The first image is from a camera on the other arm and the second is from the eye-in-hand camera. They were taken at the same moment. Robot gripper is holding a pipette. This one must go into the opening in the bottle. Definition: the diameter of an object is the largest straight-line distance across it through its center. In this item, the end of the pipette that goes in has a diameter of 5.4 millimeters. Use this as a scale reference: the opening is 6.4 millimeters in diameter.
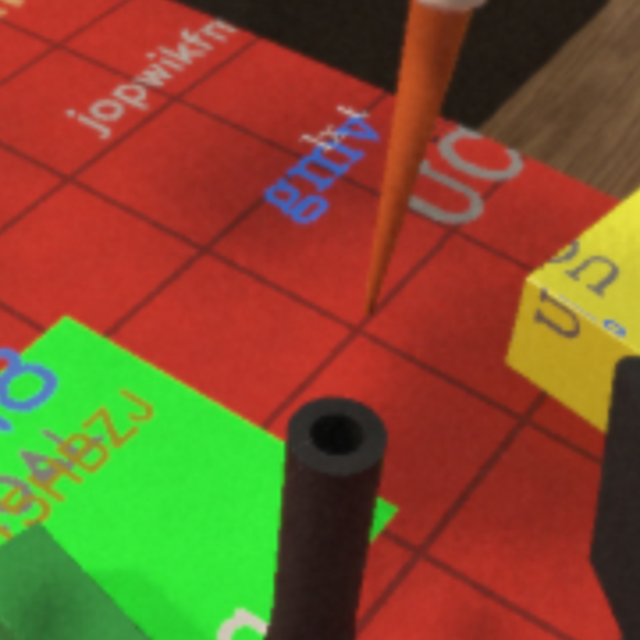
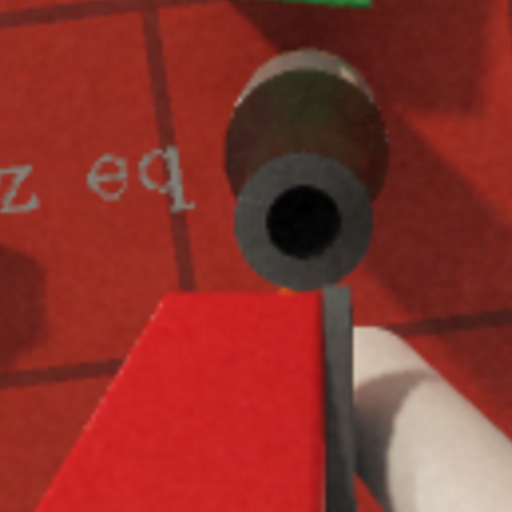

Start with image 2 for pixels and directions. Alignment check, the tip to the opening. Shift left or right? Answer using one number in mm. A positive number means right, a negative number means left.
1

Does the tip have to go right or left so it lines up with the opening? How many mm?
Right, 1 mm

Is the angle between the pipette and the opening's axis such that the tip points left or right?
Left

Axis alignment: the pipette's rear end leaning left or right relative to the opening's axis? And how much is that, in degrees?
Right, 8°

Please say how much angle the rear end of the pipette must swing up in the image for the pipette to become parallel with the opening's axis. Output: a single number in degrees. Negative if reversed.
0

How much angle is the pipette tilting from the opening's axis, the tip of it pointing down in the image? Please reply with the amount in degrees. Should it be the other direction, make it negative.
0

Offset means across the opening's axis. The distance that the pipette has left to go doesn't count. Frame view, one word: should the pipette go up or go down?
up

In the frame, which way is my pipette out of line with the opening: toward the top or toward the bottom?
bottom
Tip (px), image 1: (367, 312)
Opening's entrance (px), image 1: (336, 434)
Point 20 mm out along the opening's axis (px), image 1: (351, 312)
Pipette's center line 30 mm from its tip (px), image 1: (429, 55)
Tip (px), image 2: (284, 294)
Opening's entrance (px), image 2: (303, 222)
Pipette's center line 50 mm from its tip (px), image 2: (403, 428)
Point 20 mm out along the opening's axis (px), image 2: (302, 251)
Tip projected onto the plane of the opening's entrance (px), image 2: (288, 256)
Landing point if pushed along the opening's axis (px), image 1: (348, 454)
